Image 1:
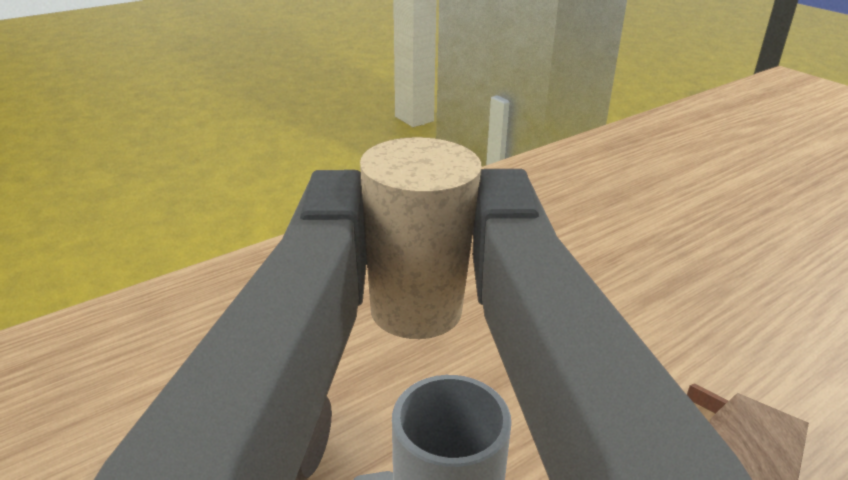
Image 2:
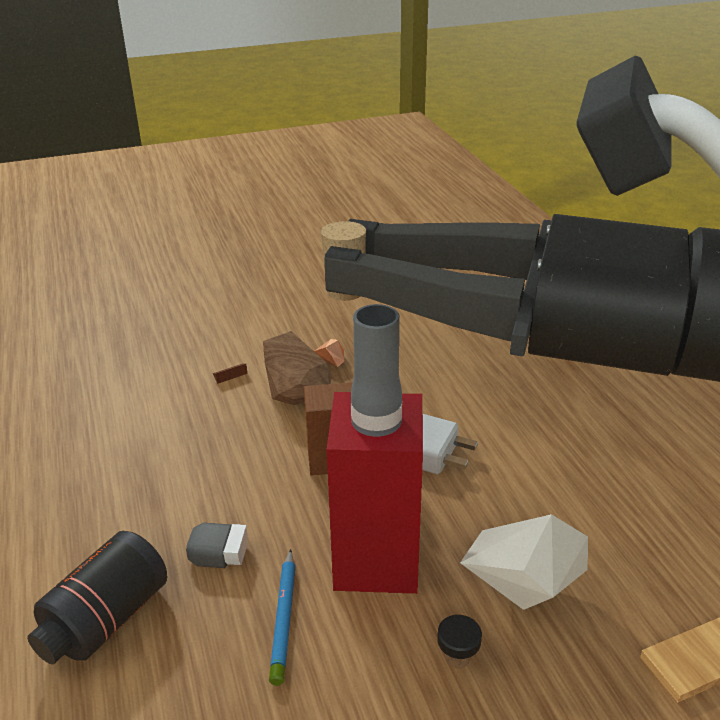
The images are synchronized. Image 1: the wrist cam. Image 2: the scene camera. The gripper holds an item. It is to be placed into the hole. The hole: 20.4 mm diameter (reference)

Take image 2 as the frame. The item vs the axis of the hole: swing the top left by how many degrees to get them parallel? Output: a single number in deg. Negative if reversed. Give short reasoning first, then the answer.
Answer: Tip at (345, 291)
30 mm back along its center line: (343, 236)
If it were straight, that would be at (344, 236)
The difference has a component of 0.5 px left
At about 2.1 px/mm, that's 0.5 / 2.1 = 0.2 mm
Its top leans asin(0.2 / 30) = 0° that way
So: 0
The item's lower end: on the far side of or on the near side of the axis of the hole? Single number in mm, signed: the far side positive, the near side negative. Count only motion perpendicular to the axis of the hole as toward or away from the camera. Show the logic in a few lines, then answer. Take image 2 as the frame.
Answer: Image 2: tip at (345, 291), hole at (376, 315)
Image 1: tip at (416, 309), hole at (451, 415)
Let g be the gap along the axis, d the offset away from image 2's camera, and s the offset to the right in image 2
s ≈ -15.4 mm
In image 2 it looks 11.9 mm out along the axis: 0.85 g + 0.52 d + 0.01 s = 11.9
In image 1 it looks -8.1 mm across the axis (right is positive): 0.93 d + 0.37 s = -8.1
Solving: g = 15.8 mm, d = -2.6 mm
So: -2.6
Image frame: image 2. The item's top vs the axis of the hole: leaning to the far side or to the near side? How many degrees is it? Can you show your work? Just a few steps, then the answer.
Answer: If it were straight, the item would be seen about 60° from end-on
It's seen about 62° from end-on
Its top leans 62 - 60 = 2° to the far side, so its tip points to the near side
So: far side, 2 deg
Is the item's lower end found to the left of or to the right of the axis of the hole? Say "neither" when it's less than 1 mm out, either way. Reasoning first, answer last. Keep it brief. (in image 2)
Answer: Tip at (345, 291), hole at (376, 315)
Gap along the axis ≈ 15.8 mm
Pushed straight in, it lands at (346, 318)
Its miss has a component of 30.3 px left
Scale that way ≈ 1.97 px/mm
Offset = 30.3 / 1.97 = 15.4 mm
So: left
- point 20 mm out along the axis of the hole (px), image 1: (455, 339)
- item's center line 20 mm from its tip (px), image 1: (418, 224)
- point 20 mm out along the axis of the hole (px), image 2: (376, 281)
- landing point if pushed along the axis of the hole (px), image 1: (416, 366)
